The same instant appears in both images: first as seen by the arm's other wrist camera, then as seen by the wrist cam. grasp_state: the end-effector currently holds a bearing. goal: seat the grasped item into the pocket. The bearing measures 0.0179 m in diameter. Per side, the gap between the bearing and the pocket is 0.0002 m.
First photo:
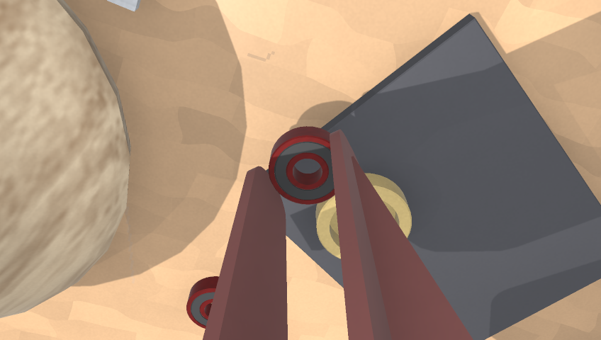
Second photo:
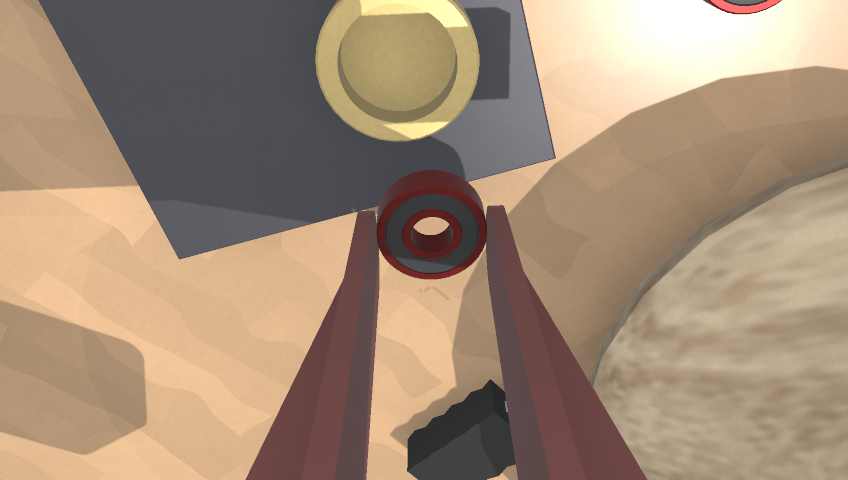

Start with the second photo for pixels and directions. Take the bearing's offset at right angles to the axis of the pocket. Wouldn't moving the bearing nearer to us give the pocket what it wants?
Yes
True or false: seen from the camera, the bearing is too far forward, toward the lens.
False
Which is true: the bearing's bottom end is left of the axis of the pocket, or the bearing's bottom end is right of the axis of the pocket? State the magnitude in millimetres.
right, 5.4 mm
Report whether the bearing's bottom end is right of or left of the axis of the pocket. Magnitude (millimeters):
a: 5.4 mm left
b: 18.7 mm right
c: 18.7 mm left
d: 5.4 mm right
d
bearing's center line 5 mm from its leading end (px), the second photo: (431, 233)
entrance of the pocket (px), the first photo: (364, 226)
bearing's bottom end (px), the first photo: (307, 161)
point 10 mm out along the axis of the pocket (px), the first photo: (369, 251)
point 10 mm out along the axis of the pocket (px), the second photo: (395, 85)
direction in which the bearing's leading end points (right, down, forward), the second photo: [-0.03, -0.53, 0.85]
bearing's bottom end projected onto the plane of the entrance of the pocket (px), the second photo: (430, 212)
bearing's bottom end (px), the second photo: (430, 217)
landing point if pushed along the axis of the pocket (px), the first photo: (307, 157)
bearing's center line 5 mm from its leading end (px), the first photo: (307, 170)
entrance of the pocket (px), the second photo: (397, 65)
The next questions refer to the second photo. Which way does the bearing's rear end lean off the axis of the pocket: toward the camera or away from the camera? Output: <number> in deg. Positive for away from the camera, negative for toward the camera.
3
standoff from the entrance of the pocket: 2.1 mm
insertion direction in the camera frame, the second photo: [-0.01, -0.49, 0.87]
